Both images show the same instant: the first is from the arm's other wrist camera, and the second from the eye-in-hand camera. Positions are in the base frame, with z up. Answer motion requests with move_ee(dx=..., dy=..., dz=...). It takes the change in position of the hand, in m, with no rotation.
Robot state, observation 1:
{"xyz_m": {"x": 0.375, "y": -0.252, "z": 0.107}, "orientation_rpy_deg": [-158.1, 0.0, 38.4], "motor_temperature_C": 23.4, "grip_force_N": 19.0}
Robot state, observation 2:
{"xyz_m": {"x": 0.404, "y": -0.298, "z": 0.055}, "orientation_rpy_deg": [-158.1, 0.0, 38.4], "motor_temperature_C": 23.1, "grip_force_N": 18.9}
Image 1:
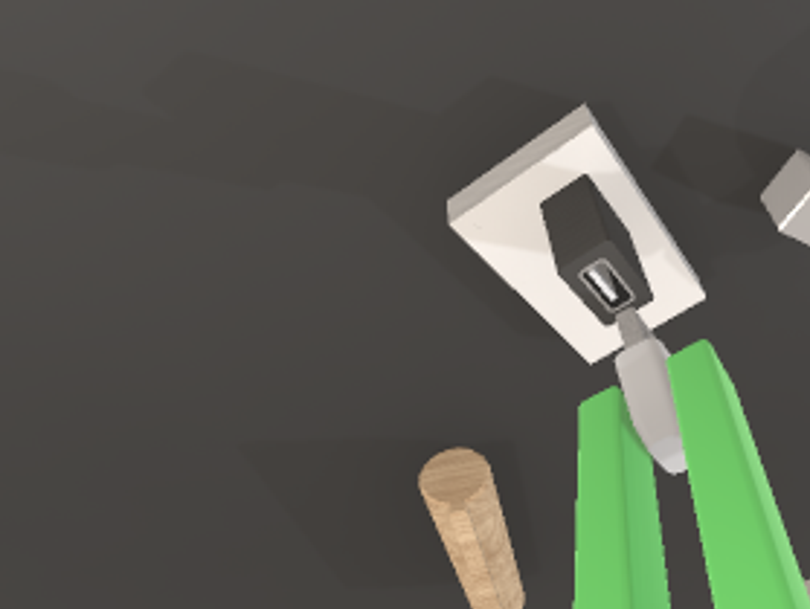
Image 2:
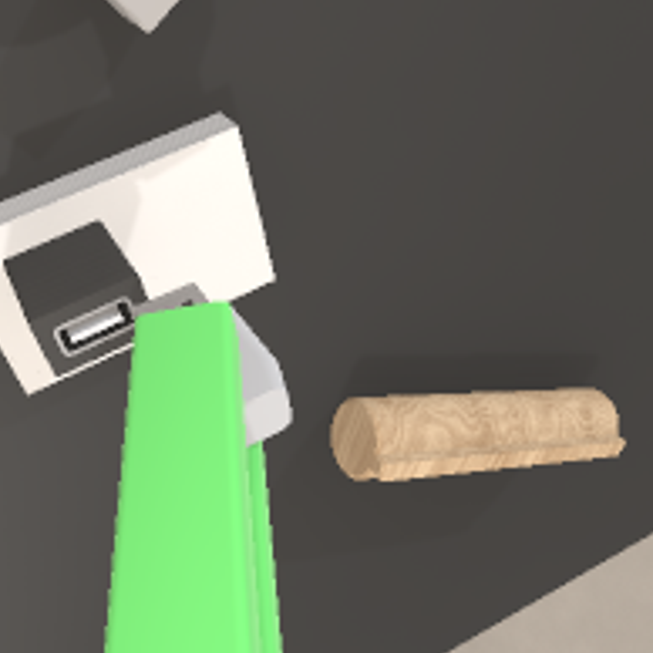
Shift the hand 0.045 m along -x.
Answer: move_ee(dx=-0.045, dy=0.000, dz=0.000)
